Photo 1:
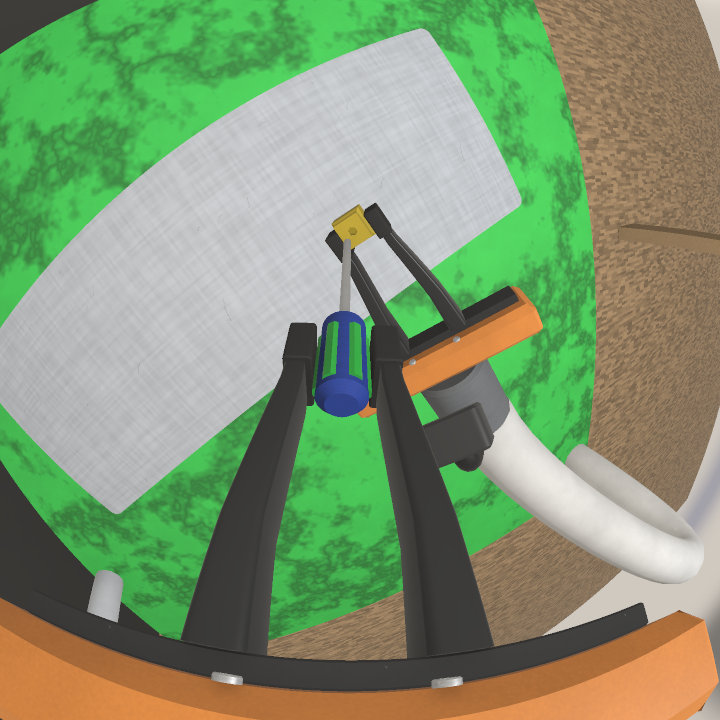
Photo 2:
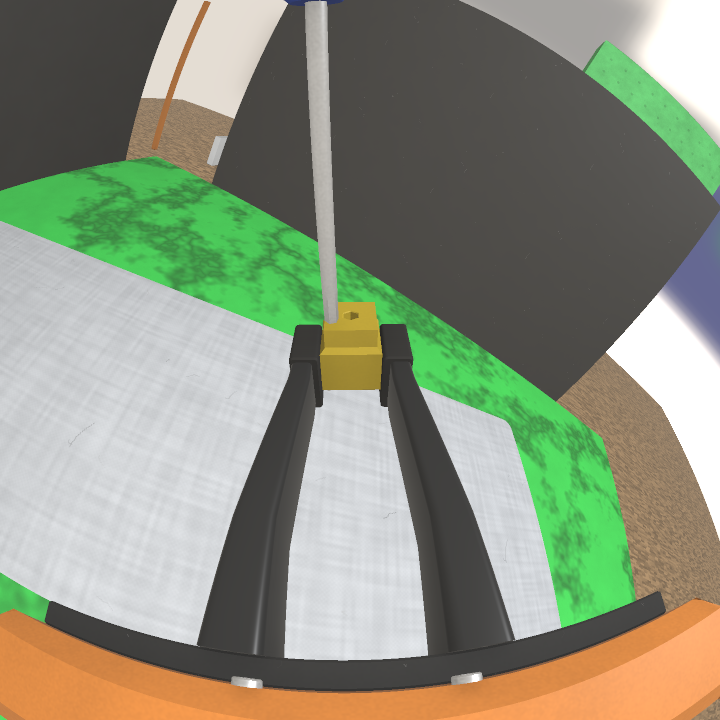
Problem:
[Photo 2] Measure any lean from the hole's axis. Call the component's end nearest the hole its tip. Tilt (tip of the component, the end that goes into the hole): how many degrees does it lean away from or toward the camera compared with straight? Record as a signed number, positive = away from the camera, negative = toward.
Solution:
9.2°

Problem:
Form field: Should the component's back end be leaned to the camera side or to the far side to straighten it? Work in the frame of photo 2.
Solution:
The back end should be leaned 9.2° to the far side.

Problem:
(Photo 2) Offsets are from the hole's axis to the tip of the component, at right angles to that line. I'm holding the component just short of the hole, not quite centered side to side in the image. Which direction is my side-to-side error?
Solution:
Leftward.

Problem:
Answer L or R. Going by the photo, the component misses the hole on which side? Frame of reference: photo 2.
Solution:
L

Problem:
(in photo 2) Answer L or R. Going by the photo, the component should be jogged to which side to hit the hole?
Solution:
R

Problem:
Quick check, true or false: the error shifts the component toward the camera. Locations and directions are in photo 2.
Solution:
True

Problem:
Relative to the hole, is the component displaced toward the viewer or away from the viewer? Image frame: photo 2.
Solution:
Toward the viewer

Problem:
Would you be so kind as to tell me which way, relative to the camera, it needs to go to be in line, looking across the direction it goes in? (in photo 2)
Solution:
Away from the camera
